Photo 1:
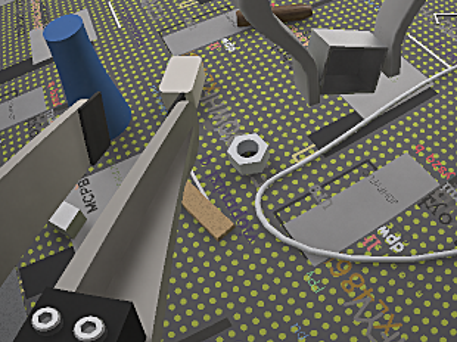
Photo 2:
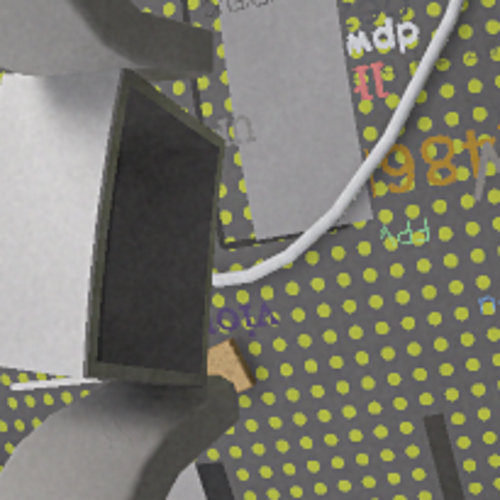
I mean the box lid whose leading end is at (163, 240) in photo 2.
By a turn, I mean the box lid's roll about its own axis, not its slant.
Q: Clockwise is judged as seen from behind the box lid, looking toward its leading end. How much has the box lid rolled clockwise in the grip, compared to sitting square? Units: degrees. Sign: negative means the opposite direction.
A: -19.4
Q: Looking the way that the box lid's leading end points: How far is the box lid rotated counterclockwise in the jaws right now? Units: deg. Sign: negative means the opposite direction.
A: 19.4
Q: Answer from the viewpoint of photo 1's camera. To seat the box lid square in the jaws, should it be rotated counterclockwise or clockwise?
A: counterclockwise
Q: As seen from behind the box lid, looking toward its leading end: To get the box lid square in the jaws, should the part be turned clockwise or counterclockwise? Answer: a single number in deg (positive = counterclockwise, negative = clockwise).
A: -19.4
